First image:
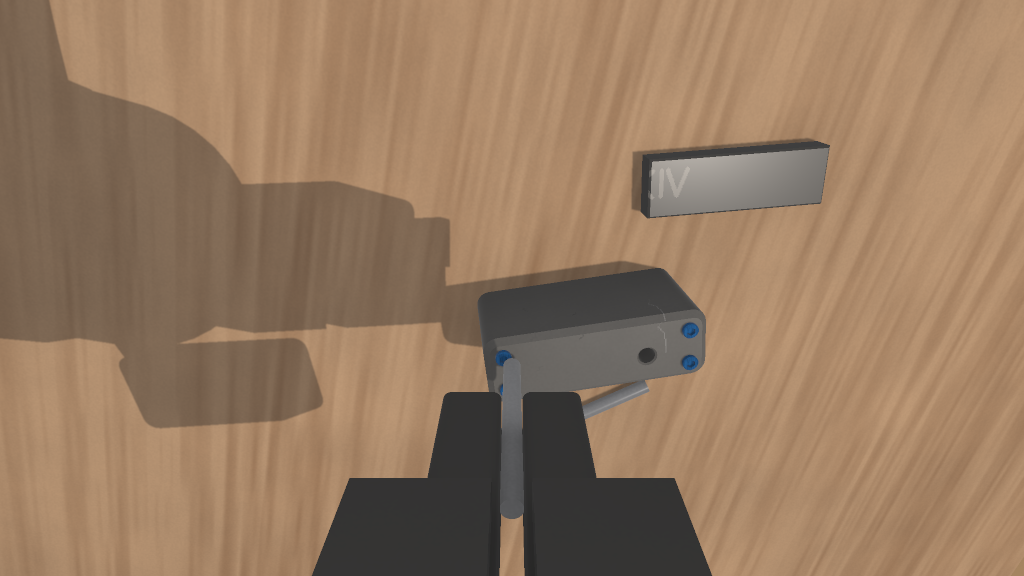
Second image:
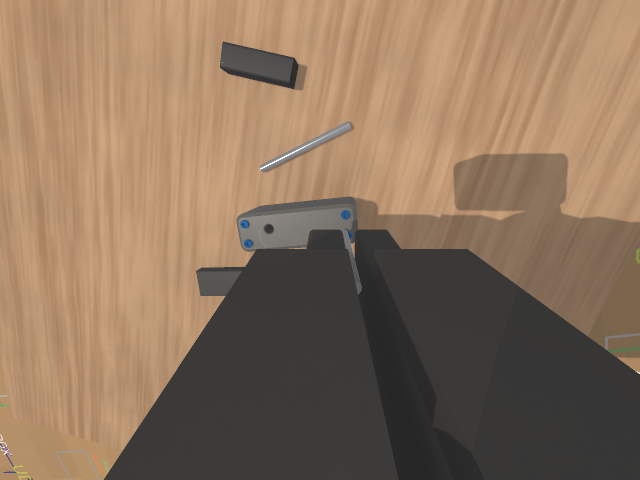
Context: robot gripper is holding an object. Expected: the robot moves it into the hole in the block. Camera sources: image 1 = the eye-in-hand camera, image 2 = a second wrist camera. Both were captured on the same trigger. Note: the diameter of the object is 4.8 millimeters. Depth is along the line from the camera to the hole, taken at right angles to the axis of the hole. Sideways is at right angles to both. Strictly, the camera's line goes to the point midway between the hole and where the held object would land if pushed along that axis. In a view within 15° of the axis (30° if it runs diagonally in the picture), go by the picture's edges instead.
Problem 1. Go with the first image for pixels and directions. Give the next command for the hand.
Swing the object's rear end 4° to the right and 5° further from the camera, pivoting on its tip. Move the object 36.7 mm to the right and 15.3 mm further from the camera. Then push it straight in.
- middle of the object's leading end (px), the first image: (511, 365)
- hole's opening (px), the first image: (647, 356)
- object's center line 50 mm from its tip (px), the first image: (511, 479)
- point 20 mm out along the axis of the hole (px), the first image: (670, 394)
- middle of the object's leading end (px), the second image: (343, 233)
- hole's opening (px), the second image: (268, 229)
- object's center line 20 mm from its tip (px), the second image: (345, 246)
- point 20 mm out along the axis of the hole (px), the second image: (256, 238)
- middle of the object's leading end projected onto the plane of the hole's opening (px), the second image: (343, 232)
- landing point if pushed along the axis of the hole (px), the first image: (510, 360)
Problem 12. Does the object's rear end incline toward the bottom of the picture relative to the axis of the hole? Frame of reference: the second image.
yes
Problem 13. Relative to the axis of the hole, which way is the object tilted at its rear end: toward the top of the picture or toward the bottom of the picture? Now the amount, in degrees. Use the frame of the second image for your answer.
down, 3°
